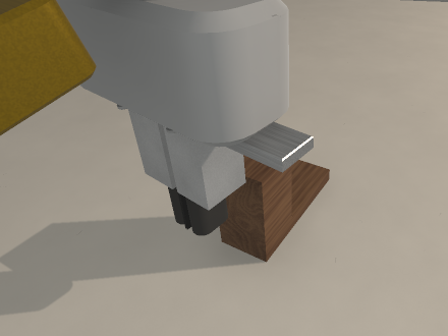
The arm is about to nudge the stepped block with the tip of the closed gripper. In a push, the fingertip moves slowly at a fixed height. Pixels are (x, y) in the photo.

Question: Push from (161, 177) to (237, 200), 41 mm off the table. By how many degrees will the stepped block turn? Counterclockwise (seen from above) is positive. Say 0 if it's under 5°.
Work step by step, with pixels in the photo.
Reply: In the photo, it goes mostly right.
The center of mass is at (264, 196). Projected to the push's height, it's at (263, 179).
The push's line passes below the center of mass.
Pushing right, below the center of mass, turns it counterclockwise.
Answer: 28
